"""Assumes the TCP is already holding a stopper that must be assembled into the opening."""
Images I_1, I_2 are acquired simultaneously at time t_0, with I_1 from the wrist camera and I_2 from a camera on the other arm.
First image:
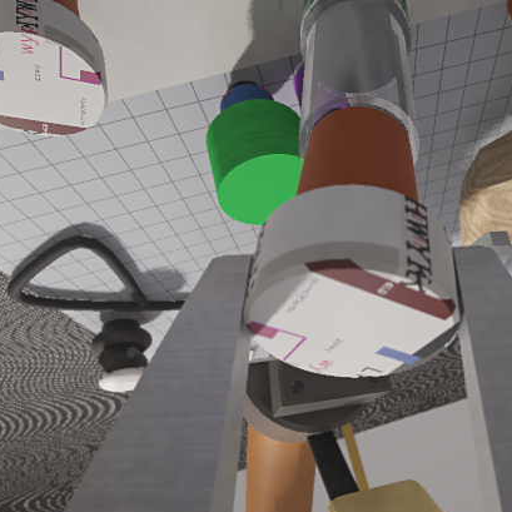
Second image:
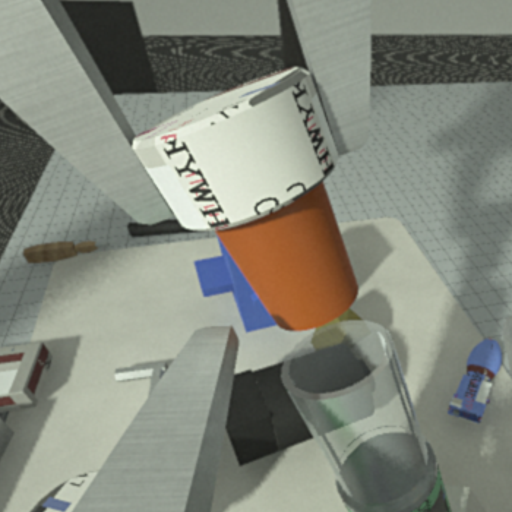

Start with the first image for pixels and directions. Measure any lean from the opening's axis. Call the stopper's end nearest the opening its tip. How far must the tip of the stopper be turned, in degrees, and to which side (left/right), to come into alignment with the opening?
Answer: 3 degrees, left
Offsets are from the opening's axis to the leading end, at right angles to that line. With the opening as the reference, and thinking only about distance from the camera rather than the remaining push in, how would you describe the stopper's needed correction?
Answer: Further from the camera
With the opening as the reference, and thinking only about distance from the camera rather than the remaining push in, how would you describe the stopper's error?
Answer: Closer to the camera than the target
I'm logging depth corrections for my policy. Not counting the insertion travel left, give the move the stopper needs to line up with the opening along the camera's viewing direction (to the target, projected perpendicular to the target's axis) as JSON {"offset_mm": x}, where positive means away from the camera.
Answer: {"offset_mm": 9}
